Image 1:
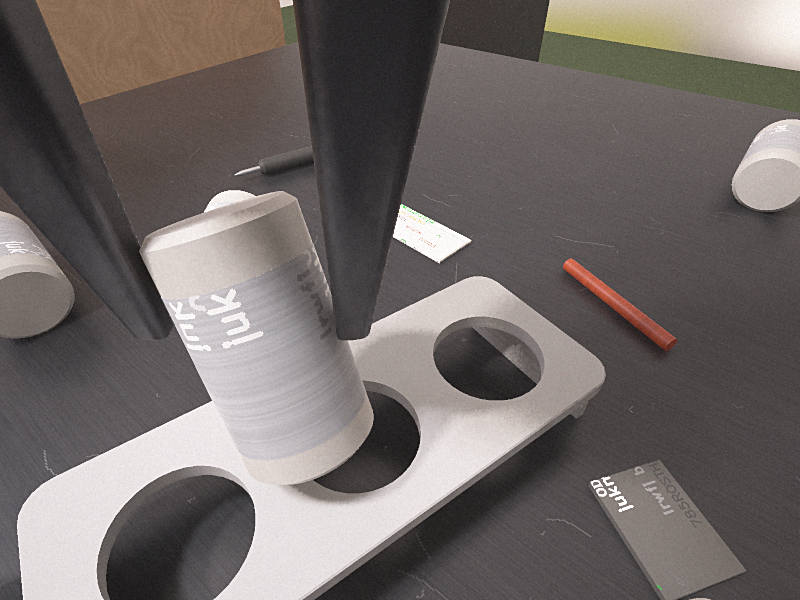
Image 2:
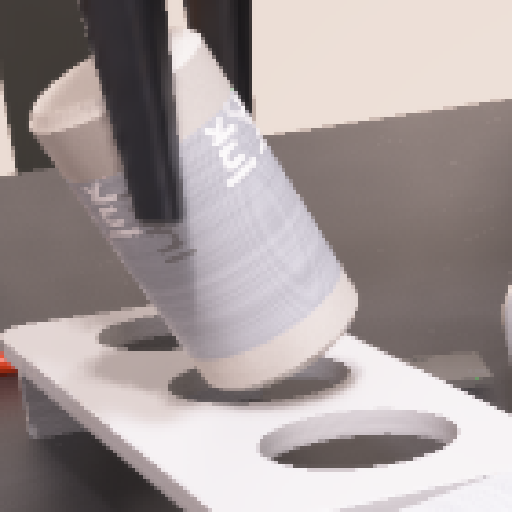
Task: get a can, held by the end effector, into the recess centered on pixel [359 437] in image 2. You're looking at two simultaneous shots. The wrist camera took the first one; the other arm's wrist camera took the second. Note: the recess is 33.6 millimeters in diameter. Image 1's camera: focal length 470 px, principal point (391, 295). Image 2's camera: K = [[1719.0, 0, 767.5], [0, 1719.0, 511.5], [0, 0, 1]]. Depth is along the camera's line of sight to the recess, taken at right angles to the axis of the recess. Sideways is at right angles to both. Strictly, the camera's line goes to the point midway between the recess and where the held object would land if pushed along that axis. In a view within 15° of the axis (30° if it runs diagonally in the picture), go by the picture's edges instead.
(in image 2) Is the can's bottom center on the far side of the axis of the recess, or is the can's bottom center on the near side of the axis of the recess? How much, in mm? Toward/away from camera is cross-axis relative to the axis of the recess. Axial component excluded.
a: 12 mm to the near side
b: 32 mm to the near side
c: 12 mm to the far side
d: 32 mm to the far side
d
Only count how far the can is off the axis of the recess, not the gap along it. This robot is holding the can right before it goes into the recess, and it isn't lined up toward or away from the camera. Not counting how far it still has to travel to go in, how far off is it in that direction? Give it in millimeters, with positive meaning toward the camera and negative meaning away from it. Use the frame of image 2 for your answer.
-32 mm
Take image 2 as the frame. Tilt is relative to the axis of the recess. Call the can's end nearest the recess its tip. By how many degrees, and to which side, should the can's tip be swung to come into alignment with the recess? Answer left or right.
24 degrees, left
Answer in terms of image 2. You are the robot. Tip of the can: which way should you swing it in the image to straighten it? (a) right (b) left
b
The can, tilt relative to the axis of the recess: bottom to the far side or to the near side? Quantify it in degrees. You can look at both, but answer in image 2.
11 deg to the far side
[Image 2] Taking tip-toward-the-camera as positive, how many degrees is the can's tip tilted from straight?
-11 degrees
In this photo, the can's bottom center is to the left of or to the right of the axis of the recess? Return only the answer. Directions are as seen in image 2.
left
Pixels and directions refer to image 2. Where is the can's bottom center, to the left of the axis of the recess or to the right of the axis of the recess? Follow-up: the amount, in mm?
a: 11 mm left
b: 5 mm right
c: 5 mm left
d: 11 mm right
a
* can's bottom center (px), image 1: (312, 441)
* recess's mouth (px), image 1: (179, 535)
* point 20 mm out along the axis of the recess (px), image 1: (147, 494)
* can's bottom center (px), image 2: (286, 343)
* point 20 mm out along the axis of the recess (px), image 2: (347, 323)
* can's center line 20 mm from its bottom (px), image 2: (228, 253)
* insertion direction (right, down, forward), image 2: [0.01, 0.94, 0.35]
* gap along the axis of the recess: 9 mm
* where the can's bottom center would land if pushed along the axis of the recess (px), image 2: (292, 391)
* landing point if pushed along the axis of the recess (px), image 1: (317, 460)
